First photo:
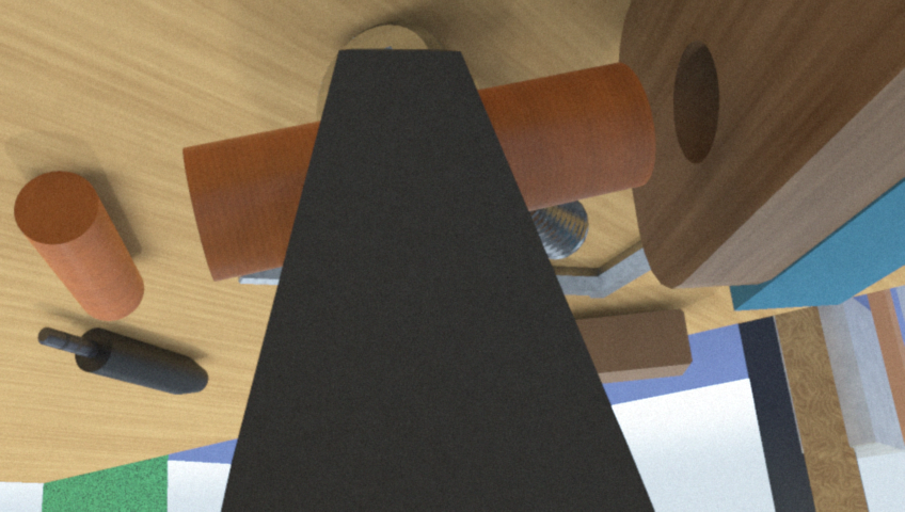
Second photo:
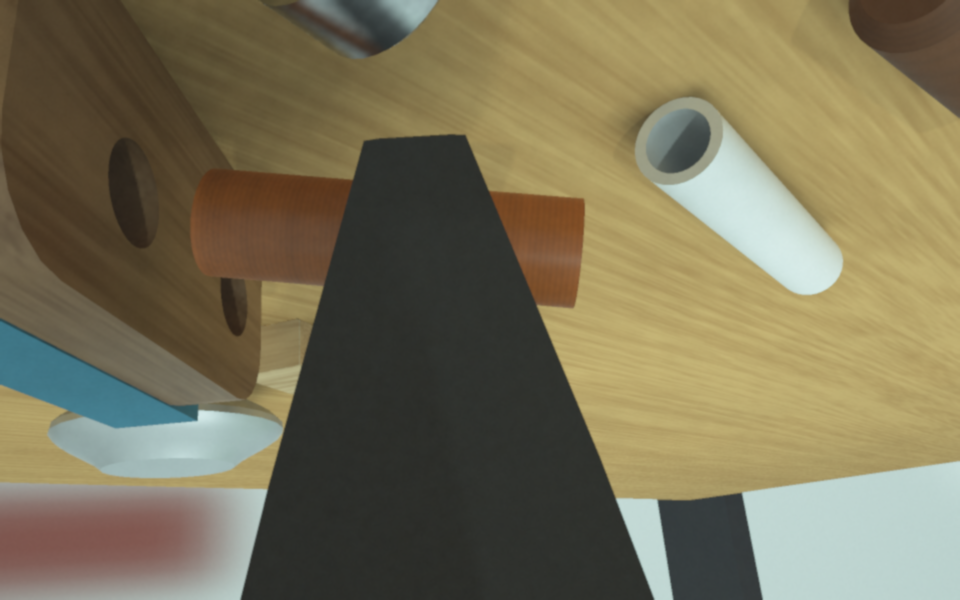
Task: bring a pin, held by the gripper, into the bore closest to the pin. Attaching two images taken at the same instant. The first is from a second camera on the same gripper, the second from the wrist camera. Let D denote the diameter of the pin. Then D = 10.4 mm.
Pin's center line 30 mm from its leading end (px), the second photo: (523, 249)
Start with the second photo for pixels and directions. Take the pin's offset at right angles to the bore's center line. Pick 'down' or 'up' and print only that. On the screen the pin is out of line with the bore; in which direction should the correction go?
up
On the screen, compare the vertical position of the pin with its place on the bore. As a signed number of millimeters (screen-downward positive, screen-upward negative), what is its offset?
+3.4 mm
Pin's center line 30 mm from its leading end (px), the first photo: (267, 200)
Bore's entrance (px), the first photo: (694, 102)
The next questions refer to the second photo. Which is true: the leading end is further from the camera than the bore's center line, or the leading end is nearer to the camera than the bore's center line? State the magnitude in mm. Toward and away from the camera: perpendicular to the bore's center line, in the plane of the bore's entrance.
Further, 0.2 mm
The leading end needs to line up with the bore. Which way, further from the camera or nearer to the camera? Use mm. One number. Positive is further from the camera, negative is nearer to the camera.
-0.2
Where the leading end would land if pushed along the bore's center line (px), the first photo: (708, 122)
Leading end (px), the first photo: (627, 125)
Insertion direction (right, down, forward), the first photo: [0.99, -0.05, 0.12]
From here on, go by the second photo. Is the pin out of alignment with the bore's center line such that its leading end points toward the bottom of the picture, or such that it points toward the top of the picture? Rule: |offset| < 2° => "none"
Up
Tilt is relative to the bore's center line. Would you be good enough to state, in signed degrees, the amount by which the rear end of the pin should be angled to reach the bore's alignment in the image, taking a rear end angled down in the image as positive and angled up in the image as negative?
-10°
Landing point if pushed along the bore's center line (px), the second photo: (142, 229)
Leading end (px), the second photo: (213, 222)
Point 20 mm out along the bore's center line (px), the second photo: (343, 174)
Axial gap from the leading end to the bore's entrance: 7.0 mm
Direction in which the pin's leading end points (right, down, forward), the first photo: [0.96, -0.22, 0.19]
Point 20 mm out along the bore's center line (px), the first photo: (466, 110)
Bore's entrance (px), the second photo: (135, 193)
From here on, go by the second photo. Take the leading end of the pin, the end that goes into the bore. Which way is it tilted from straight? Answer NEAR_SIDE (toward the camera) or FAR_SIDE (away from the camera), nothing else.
FAR_SIDE
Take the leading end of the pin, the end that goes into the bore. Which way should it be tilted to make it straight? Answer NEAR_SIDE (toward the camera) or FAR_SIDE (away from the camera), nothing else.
NEAR_SIDE
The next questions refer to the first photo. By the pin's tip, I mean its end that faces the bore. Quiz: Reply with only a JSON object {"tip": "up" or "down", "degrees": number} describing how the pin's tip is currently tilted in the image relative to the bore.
{"tip": "up", "degrees": 9}
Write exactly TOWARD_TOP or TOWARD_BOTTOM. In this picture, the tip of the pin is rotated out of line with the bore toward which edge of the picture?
TOWARD_TOP
